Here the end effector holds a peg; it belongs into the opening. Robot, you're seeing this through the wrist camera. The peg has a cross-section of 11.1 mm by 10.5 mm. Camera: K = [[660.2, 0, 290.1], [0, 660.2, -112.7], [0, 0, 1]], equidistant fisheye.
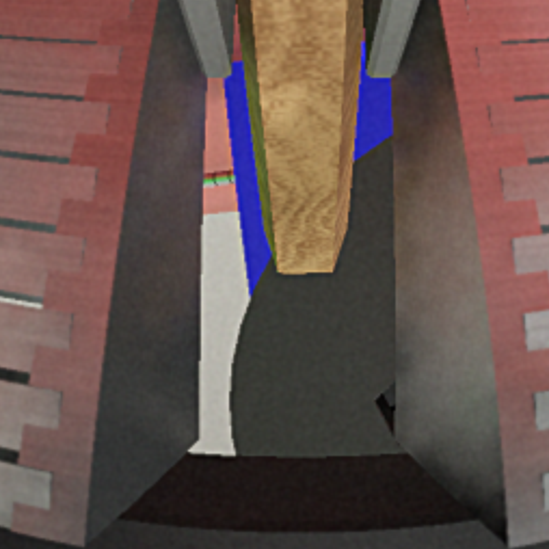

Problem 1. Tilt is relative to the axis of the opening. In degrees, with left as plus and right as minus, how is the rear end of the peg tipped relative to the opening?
-3°
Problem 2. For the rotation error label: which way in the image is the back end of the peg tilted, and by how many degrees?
Right, 3°
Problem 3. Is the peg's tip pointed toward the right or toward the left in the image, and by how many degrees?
Toward the left, 3°
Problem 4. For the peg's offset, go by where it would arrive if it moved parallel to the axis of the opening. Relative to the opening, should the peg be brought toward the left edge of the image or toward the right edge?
It should be brought toward the right edge.
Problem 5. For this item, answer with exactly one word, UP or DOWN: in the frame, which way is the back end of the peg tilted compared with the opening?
UP
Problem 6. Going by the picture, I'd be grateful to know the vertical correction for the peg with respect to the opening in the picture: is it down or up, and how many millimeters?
Down, 26 mm
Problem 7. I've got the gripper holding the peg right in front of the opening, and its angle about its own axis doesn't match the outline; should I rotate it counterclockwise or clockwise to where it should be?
Rotate it 7° counterclockwise.
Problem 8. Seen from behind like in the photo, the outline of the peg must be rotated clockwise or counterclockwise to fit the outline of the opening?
counterclockwise
